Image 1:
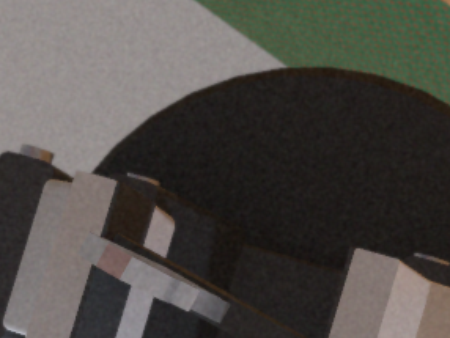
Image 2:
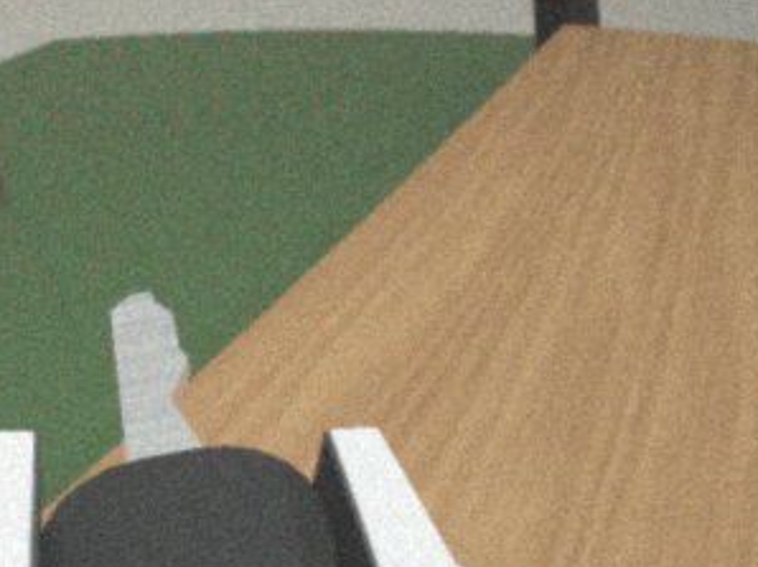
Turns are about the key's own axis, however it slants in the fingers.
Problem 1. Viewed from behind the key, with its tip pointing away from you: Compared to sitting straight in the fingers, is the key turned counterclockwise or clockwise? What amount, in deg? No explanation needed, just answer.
13° counterclockwise

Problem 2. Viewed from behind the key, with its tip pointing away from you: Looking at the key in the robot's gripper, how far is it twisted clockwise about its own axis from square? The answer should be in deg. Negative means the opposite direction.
-13

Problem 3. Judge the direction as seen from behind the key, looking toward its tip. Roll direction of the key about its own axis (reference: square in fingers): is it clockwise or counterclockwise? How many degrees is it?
13° counterclockwise

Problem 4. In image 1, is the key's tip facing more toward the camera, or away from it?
Toward
